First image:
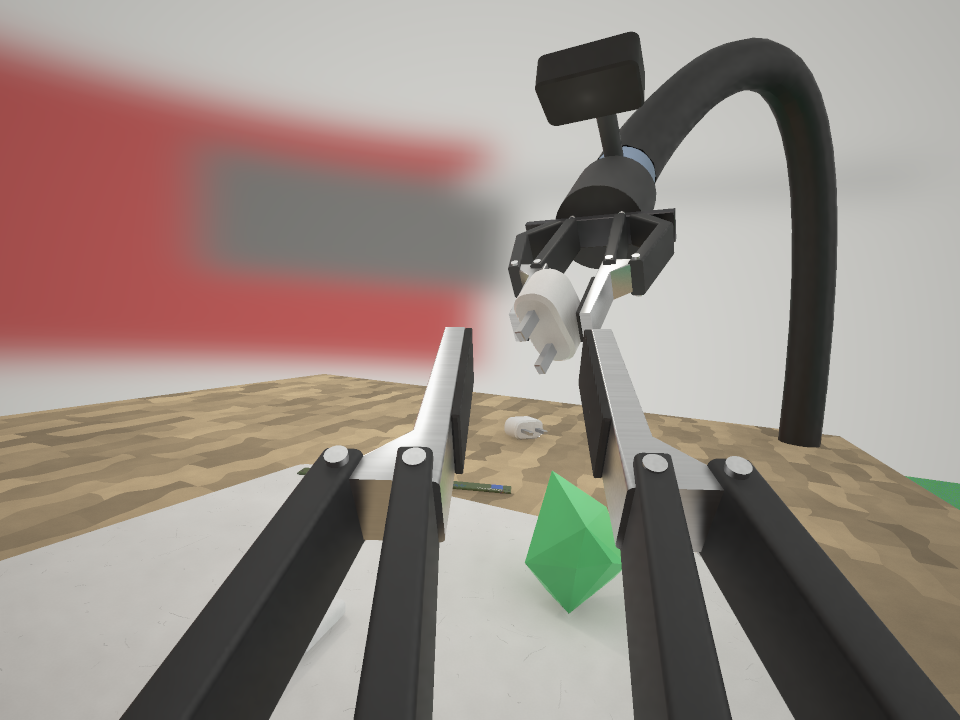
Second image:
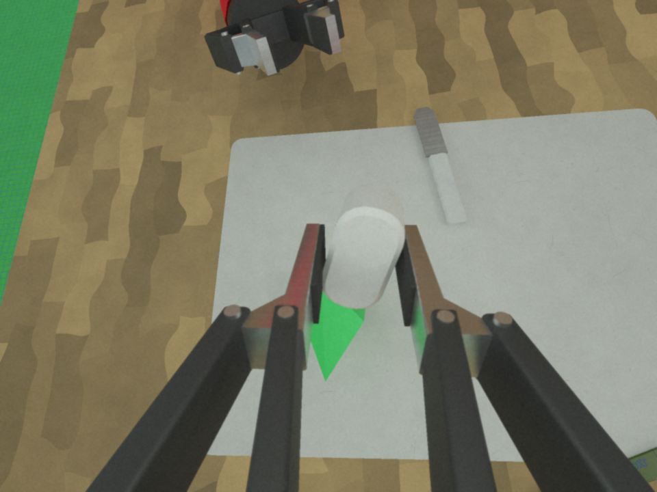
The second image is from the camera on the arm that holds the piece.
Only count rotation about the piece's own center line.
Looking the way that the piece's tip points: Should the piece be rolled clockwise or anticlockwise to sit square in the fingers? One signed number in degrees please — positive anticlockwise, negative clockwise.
14
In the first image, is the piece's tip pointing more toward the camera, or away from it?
Toward
